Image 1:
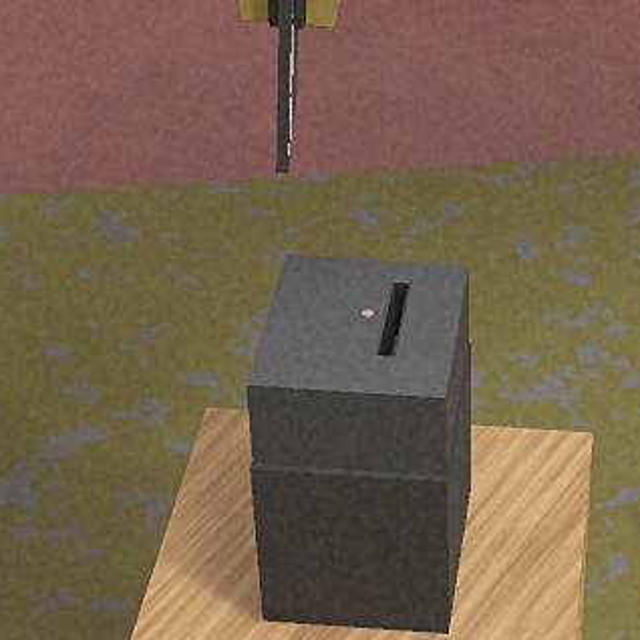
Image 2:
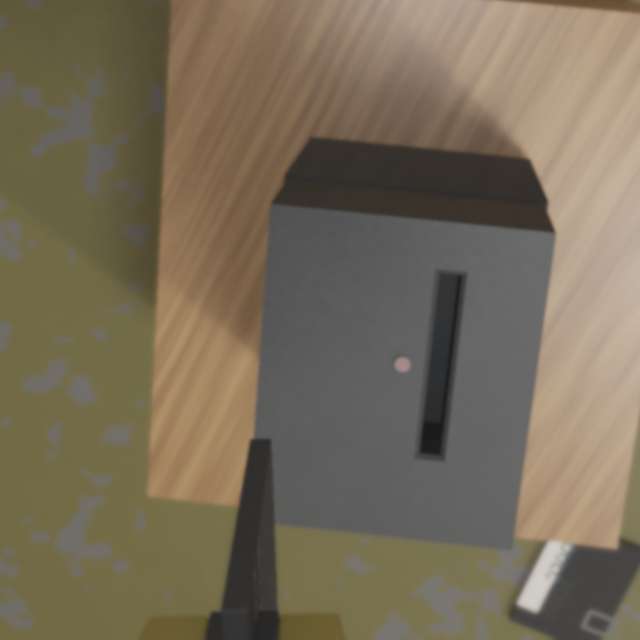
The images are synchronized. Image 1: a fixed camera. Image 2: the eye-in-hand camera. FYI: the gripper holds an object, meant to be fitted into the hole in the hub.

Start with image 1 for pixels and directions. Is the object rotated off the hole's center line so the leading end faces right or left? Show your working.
Leading end at [286, 136]
20 mm back along its center line: [288, 29]
If it were straight, that would be at [279, 27]
The difference has a component of 8.9 px right
At about 6.08 px/mm, that's 8.9 / 6.08 = 1.5 mm
Its rear end leans asin(1.5 / 20) = 4° that way, so its leading end points left
=> Left

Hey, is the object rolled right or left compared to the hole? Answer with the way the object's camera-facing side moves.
Right

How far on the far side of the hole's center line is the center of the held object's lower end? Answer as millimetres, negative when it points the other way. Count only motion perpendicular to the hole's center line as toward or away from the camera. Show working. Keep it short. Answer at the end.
Image 1: leading end at [286, 136], hole at [393, 316]
Image 2: leading end at [265, 547], hole at [440, 367]
Let g be the gap along the axis, d the offset away from image 1's camera, and s the offset to the right in image 1
s ≈ -17.8 mm
In image 1 it looks 30.9 mm out along the axis: 0.83 g + 0.56 d + 0.02 s = 30.9
In image 2 it looks 18.2 mm out along the axis: 0.32 g - 0.95 d - 0.05 s = 18.2
Solving: g = 40.7 mm, d = -4.5 mm
=> -4.5

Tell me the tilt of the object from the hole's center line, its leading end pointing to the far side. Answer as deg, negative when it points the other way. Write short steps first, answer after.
If it were straight, the object would be seen about 61° from end-on
It's seen about 59° from end-on
Its rear end leans 61 - 59 = 2° to the near side, so its leading end points to the far side
=> 2

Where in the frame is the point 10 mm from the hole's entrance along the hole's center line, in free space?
[392, 270]

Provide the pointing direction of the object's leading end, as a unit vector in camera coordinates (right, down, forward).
[-0.10, 0.72, 0.68]

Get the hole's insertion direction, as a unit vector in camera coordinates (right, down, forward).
[-0.03, 0.75, 0.67]

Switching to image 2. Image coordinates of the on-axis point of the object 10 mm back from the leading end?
[259, 599]

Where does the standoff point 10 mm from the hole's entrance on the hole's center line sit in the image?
[440, 393]

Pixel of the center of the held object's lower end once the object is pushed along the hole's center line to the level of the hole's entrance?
[306, 408]

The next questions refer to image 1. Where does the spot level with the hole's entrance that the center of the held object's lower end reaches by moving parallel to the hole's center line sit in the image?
[298, 333]
